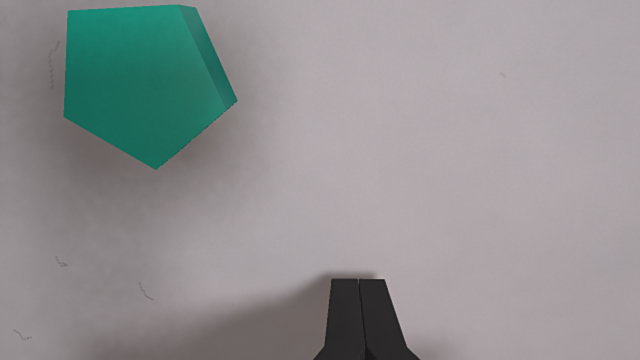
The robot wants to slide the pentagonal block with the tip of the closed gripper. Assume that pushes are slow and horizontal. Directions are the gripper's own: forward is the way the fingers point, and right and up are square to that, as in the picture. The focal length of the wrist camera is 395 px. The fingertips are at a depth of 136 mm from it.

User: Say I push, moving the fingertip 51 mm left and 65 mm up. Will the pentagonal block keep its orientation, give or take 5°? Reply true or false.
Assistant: true

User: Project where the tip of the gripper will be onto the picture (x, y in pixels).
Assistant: [185, 119]

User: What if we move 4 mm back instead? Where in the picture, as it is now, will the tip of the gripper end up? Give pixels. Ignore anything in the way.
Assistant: [357, 314]
